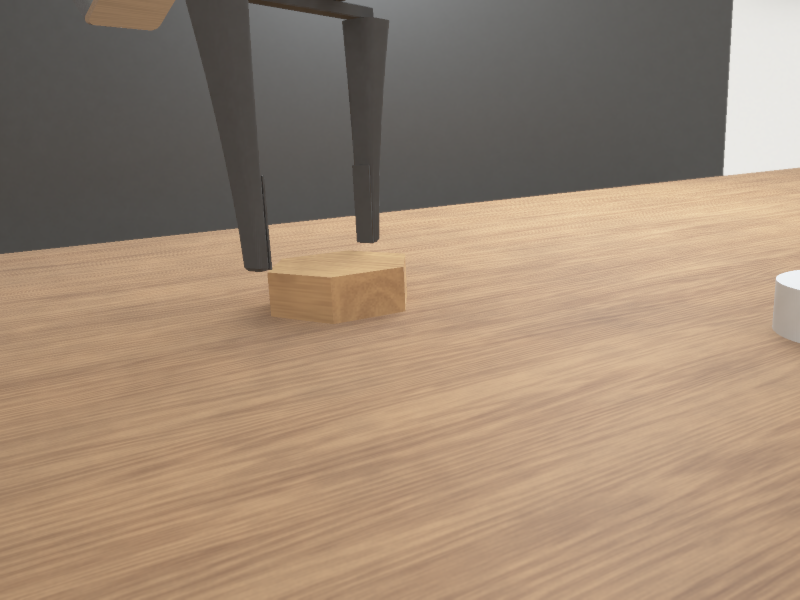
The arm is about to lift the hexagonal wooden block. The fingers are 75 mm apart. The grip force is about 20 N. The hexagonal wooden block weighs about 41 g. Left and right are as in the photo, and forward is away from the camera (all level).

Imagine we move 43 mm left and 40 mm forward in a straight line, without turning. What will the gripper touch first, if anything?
Nothing
